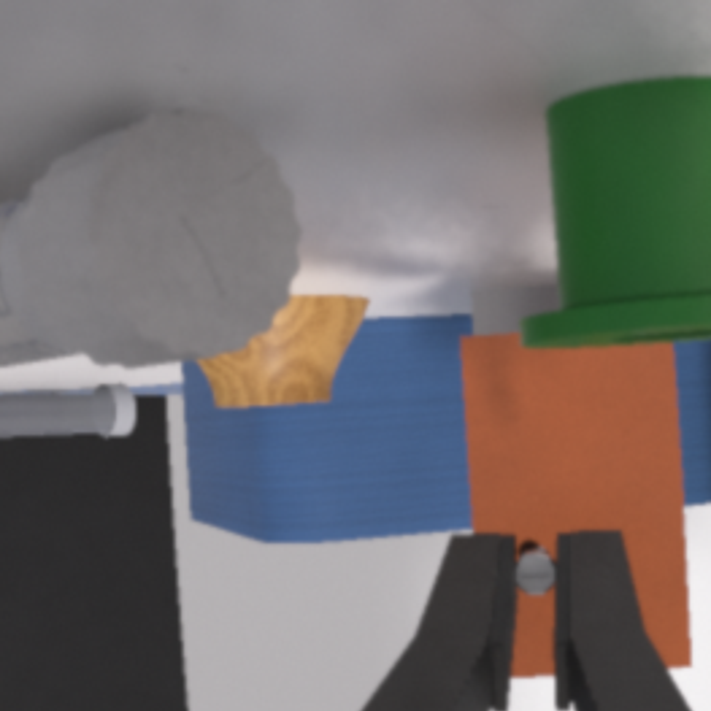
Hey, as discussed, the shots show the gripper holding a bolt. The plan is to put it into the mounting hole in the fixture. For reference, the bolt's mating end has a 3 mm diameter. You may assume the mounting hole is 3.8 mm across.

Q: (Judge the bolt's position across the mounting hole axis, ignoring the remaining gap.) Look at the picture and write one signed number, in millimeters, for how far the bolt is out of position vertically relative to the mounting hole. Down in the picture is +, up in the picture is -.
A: -0.7 mm

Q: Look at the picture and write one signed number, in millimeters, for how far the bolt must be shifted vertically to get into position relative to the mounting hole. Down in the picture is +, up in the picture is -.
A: +0.7 mm

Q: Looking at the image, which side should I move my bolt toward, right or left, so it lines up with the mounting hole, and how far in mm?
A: Left, 2.2 mm

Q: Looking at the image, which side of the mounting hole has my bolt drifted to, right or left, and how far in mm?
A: Right, 2.2 mm

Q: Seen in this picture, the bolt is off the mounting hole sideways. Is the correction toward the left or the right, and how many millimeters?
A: Toward the left, 2.2 mm
